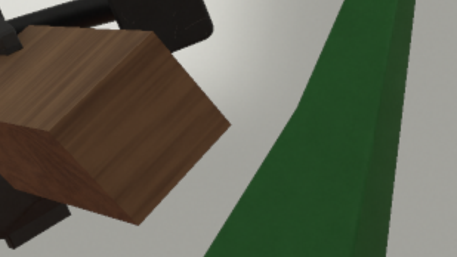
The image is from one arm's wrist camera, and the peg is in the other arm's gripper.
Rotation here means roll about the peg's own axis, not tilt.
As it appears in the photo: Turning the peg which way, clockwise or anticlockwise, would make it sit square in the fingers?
clockwise
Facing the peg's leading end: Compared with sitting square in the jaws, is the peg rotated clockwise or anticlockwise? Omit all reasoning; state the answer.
anticlockwise
